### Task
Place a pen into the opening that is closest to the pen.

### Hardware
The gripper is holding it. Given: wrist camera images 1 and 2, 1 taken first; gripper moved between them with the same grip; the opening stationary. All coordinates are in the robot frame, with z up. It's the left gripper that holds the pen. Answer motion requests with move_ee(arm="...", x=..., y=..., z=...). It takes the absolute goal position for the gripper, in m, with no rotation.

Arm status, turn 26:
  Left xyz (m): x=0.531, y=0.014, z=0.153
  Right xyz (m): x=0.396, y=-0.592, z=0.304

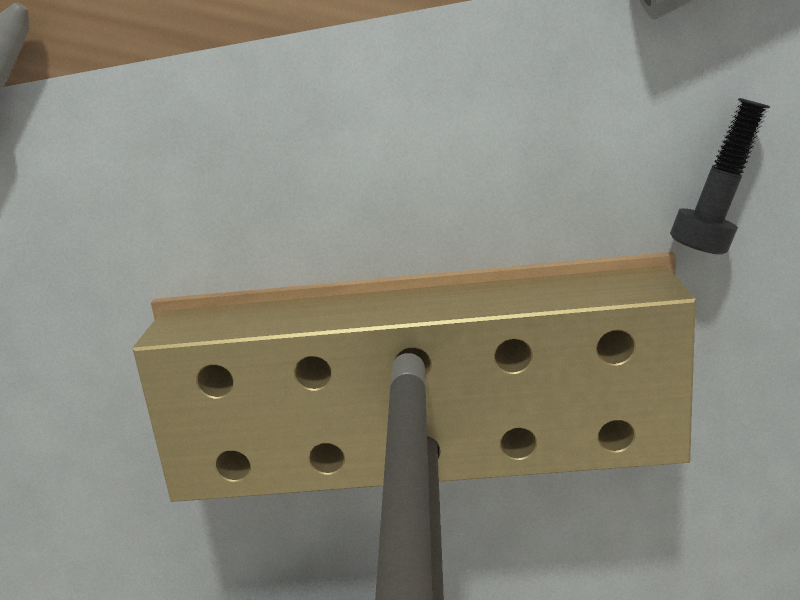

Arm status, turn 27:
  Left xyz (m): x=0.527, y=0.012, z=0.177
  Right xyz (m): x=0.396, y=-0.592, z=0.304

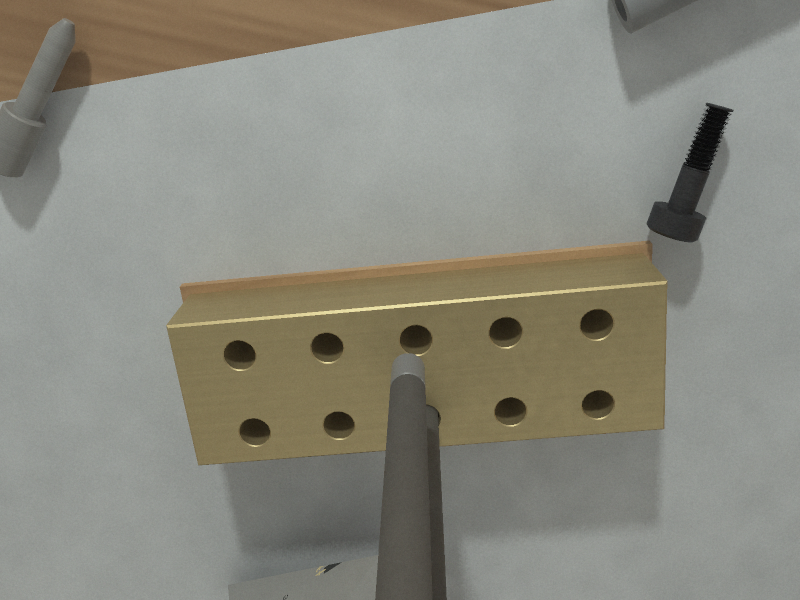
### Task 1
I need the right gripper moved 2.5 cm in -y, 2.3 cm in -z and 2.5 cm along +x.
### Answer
move_ee(arm="right", x=0.421, y=-0.617, z=0.281)
